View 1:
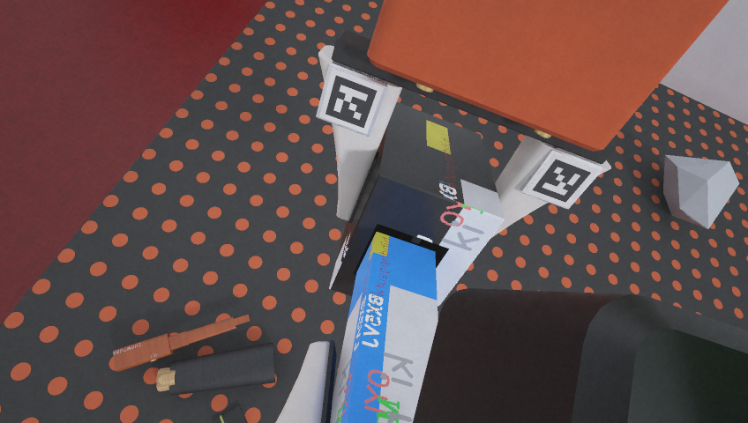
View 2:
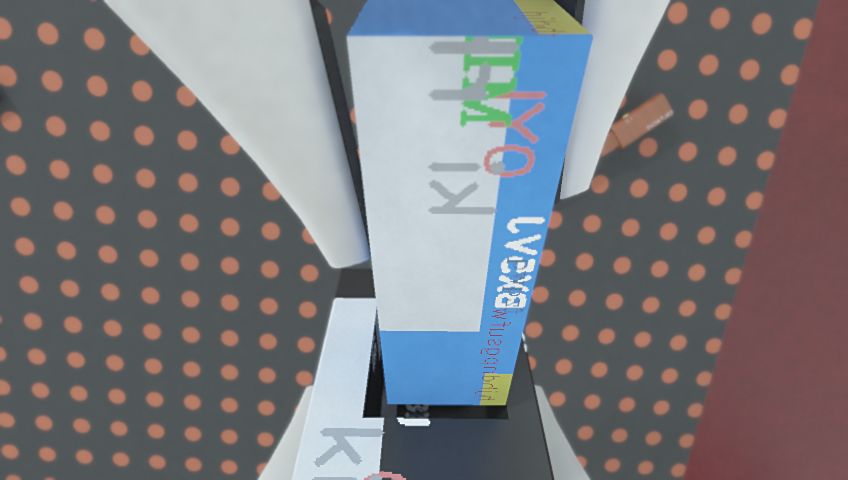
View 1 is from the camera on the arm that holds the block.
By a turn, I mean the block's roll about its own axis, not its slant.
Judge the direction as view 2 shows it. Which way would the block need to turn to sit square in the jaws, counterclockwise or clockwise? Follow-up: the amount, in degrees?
21° counterclockwise
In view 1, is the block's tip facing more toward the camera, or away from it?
Away
